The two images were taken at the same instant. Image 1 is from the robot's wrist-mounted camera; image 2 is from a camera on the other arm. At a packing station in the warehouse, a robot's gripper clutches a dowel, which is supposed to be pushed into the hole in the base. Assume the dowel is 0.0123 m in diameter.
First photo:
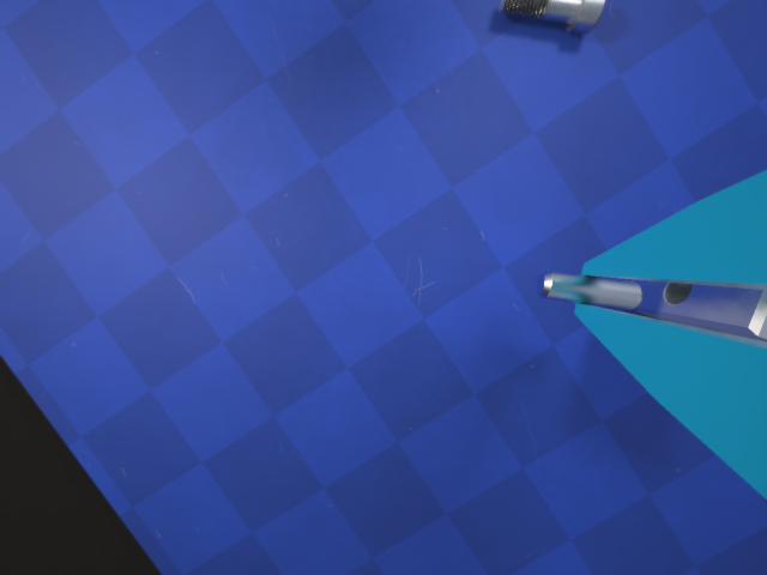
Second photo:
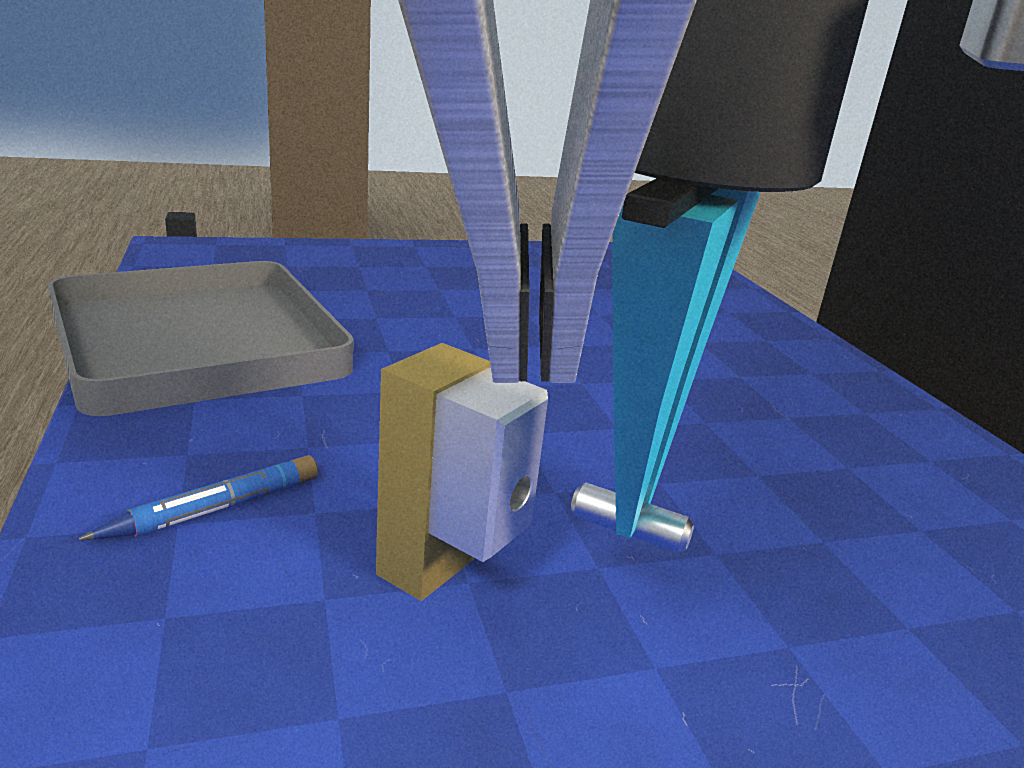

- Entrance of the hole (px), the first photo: (677, 290)
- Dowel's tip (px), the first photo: (635, 296)
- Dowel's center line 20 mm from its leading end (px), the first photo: (588, 290)
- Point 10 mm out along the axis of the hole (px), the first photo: (654, 283)
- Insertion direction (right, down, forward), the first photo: [0.95, 0.30, 0.00]
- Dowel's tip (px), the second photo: (575, 497)
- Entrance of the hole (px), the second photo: (521, 493)
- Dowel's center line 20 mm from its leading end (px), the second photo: (630, 516)
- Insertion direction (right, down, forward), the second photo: [-0.82, -0.32, 0.48]
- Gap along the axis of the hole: 16.9 mm
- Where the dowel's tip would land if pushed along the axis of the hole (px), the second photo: (534, 479)
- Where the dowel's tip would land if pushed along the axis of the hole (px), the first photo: (673, 308)

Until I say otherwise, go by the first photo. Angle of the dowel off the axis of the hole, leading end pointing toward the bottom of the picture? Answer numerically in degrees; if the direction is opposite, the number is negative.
-9.0

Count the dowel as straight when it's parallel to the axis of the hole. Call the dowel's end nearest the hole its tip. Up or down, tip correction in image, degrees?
Down 9.0°

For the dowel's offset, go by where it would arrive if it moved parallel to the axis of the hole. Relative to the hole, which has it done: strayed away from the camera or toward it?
toward

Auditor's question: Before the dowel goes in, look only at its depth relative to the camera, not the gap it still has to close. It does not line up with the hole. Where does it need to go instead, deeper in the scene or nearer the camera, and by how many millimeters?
Deeper in the scene, 3.0 mm

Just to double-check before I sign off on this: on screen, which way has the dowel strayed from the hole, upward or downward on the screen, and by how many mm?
Downward, 7.8 mm
